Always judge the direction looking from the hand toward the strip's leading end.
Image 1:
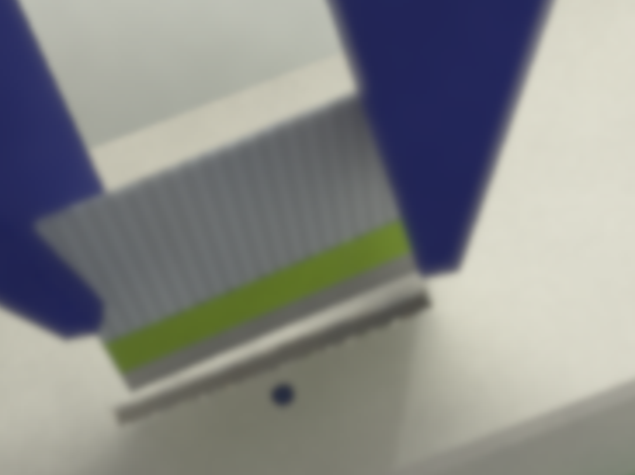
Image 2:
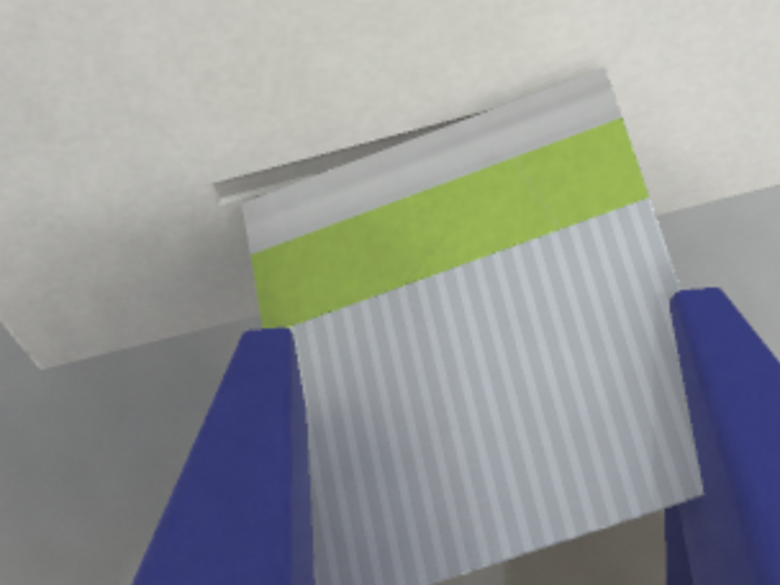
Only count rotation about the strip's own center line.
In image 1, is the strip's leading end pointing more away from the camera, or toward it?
away
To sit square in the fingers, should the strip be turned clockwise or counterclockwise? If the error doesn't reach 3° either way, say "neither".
clockwise
